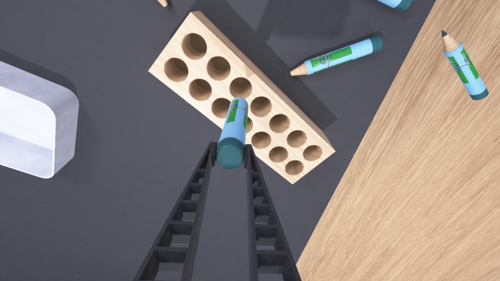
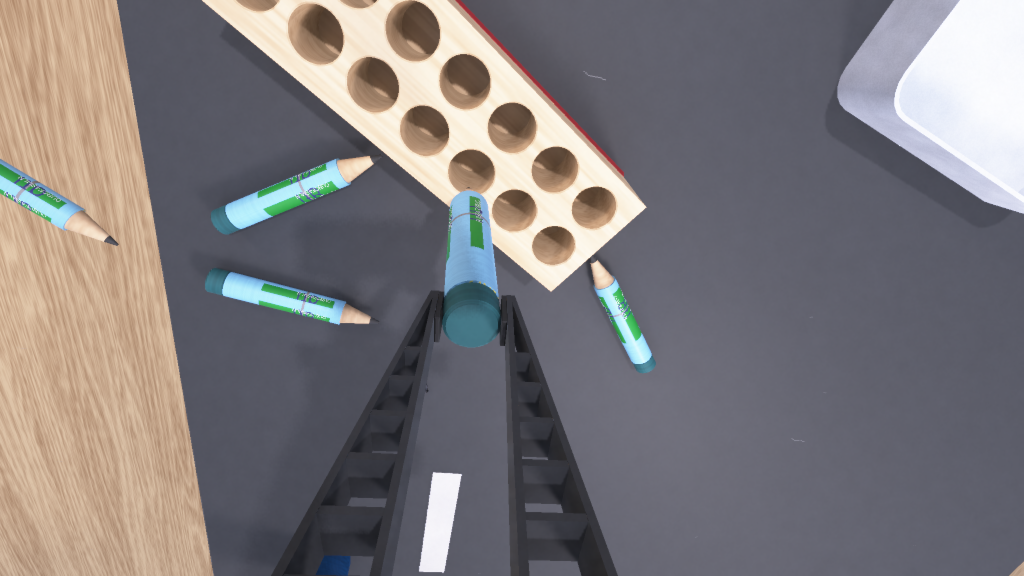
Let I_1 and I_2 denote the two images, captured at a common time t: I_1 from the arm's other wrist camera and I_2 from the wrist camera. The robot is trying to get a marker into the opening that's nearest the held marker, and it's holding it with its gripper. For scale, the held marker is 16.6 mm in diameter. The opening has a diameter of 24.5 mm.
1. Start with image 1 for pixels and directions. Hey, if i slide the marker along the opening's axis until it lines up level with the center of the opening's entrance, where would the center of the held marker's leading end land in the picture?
(240, 89)

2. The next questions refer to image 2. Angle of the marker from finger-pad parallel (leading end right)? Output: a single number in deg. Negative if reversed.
-3

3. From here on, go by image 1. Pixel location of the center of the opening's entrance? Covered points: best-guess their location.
(240, 88)

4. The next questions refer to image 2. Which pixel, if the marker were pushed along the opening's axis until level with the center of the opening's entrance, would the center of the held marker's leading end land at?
(471, 172)

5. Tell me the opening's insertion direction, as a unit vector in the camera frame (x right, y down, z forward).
[-0.03, -0.51, 0.86]

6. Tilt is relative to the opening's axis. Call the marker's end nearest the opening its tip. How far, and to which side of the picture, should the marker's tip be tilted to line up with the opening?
3° to the right

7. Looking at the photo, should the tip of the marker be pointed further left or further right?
It should be pointed further right.

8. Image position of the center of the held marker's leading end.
(468, 188)

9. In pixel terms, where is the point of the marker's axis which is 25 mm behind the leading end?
(469, 208)

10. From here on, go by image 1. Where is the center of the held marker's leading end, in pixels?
(240, 97)

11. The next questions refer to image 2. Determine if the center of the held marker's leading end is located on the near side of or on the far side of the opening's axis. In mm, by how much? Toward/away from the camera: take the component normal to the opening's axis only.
near side, 0.4 mm

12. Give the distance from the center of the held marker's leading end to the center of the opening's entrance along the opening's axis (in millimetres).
26.0 mm

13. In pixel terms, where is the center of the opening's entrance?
(471, 173)

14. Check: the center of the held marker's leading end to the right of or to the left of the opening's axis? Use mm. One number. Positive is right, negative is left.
-0.3

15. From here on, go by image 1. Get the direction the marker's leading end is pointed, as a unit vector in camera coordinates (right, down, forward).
[0.02, -0.49, 0.87]

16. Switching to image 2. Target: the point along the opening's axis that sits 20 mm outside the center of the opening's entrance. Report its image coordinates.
(469, 185)

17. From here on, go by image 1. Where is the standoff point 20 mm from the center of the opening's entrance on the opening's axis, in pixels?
(240, 94)

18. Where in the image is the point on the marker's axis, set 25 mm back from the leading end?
(239, 105)

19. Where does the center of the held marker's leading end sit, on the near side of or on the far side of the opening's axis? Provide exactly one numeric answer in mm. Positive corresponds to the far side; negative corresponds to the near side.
0.5
